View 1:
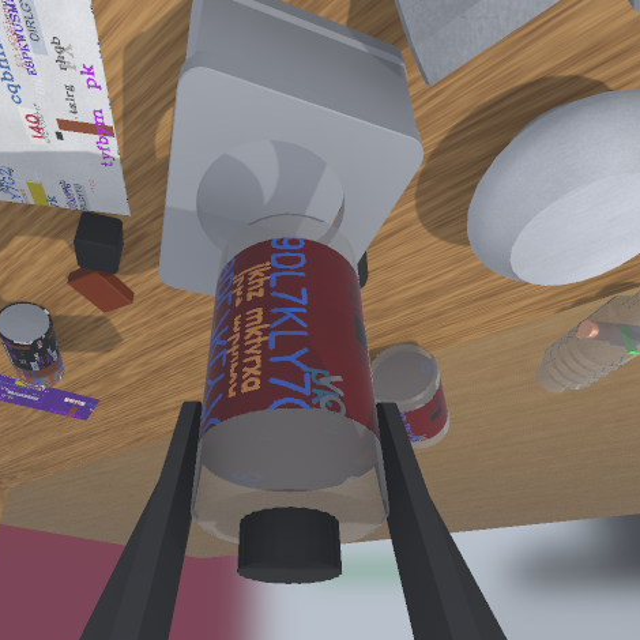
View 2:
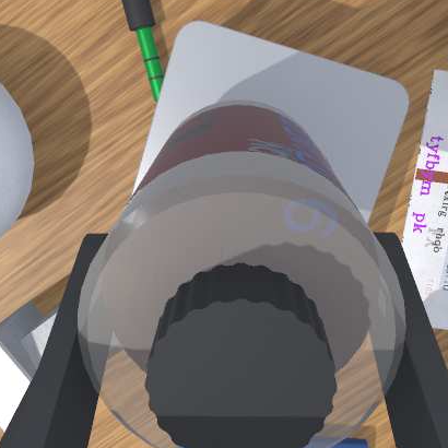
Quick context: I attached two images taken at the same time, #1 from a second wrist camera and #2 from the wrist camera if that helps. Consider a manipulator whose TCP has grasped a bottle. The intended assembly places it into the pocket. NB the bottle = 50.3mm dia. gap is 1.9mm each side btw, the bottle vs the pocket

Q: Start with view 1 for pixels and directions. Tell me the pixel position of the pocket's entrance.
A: (270, 213)
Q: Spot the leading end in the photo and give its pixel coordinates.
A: (287, 272)
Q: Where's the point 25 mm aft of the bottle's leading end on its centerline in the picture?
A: (287, 322)
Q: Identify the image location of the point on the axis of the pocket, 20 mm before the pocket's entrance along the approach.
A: (269, 253)
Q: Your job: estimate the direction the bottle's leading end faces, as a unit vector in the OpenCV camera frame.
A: [0.01, -0.85, 0.53]
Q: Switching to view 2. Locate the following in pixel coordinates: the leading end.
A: (239, 182)
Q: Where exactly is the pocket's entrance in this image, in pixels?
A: (258, 203)
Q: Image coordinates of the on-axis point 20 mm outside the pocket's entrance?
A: (260, 214)
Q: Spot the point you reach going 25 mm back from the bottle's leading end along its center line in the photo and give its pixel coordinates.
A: (239, 206)
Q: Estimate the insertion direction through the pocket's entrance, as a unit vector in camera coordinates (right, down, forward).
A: [0.03, -0.16, 0.99]
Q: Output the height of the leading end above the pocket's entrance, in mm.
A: 19.3
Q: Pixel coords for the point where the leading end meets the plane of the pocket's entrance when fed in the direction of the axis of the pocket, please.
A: (239, 174)
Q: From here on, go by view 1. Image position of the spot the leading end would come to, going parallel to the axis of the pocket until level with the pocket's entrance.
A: (287, 234)
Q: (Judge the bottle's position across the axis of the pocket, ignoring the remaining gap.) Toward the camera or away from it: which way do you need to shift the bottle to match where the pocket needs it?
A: Toward
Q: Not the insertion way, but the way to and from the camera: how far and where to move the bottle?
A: 9.9 mm closer to the camera
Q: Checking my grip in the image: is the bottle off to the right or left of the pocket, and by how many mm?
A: Right, 6.5 mm
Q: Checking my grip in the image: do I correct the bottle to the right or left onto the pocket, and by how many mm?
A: Left, 6.5 mm
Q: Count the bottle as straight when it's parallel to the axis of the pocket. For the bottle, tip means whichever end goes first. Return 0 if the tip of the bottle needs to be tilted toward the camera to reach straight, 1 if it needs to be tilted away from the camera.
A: 0
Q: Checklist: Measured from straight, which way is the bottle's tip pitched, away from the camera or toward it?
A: The tip is pitched 6° away from the camera.
